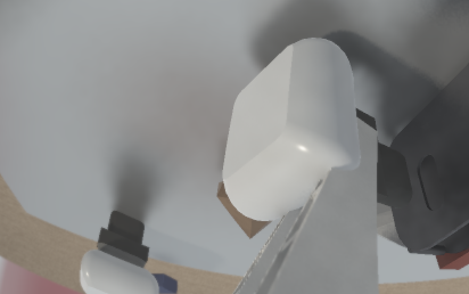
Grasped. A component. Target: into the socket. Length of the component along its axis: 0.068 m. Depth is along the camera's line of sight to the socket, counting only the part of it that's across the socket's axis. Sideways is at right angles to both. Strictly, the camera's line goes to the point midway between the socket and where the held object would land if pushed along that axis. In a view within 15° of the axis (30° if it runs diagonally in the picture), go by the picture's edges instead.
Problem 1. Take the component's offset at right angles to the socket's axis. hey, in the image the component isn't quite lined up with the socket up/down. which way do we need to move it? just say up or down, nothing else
up
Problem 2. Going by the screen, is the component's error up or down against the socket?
The error is down on the screen.
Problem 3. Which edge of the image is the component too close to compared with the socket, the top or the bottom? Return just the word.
bottom
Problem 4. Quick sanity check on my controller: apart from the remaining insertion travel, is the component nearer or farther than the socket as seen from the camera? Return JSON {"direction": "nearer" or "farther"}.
{"direction": "farther"}
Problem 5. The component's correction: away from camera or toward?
Toward the camera.
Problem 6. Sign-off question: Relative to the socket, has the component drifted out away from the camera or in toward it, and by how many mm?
Out away from the camera, 4 mm
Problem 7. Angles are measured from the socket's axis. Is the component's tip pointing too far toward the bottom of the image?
Yes
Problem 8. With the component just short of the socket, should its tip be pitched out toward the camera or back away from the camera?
Out toward the camera
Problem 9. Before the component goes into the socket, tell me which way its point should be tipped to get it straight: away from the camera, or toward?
Toward
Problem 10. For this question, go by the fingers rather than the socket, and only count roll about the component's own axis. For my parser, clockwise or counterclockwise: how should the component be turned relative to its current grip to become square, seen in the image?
counterclockwise
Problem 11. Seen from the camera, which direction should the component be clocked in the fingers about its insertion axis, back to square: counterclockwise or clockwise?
counterclockwise
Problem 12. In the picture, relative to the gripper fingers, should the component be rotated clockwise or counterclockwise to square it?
It should be rotated counterclockwise.
